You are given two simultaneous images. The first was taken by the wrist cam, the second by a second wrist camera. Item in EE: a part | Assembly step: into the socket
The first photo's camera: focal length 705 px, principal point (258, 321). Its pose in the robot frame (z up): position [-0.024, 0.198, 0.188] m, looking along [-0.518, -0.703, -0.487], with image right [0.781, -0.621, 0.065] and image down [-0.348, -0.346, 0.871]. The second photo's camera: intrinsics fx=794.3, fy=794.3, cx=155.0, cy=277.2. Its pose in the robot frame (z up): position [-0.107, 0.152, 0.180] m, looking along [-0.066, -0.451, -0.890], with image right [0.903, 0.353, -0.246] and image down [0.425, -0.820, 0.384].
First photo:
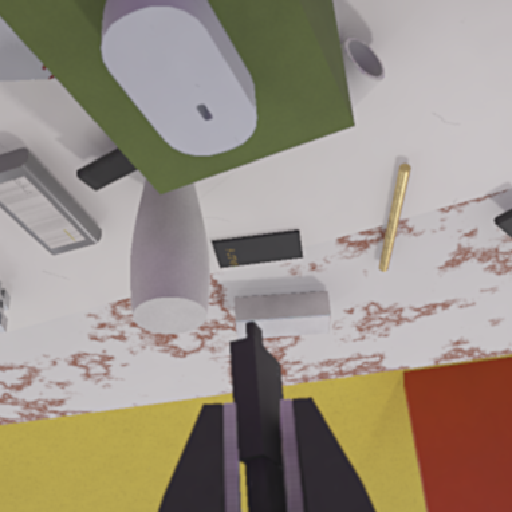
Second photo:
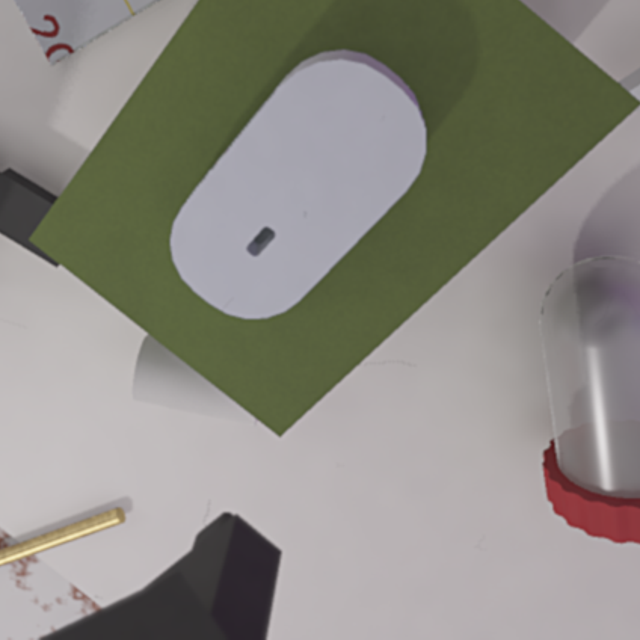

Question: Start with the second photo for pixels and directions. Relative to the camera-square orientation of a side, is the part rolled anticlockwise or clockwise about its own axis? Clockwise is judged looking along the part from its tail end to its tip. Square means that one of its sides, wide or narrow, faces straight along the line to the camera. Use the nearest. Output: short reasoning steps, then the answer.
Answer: Across its tip, its midline runs from (209, 522) to (226, 536)
Square to the camera, that would run from (207, 525) to (229, 532)
So it's rolled about 27° clockwise
So: clockwise

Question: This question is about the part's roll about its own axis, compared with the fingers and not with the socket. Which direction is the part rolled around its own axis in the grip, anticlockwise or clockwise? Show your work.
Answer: Across its tip, its midline runs from (209, 522) to (226, 536)
Square in the fingers, that would run from (212, 520) to (223, 537)
So it's rolled about 20° anticlockwise
So: anticlockwise

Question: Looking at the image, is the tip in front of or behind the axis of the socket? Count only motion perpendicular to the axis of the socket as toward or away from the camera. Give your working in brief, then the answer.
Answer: The second photo: tip at (218, 529), socket at (260, 241)
The first photo: tip at (253, 326), socket at (204, 112)
Let g be the gap along the axis, d the offset away from the second photo's camera, and s the offset to the right in the second photo
s ≈ 5.3 mm
In the second photo it looks 26.5 mm out along the axis: 0.37 g + 0.93 d - 0.05 s = 26.5
In the first photo it looks 40.4 mm out along the axis: 0.7 g + 0.47 d - 0.54 s = 40.4
Solving: g = 58.0 mm, d = 5.7 mm
So: behind
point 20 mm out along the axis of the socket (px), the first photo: (207, 178)
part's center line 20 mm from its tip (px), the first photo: (261, 423)
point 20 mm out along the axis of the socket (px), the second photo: (241, 293)
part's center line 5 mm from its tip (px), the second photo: (207, 567)
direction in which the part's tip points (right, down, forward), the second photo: [0.26, -0.40, 0.88]
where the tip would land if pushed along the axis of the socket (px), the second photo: (282, 285)
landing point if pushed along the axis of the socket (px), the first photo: (238, 111)
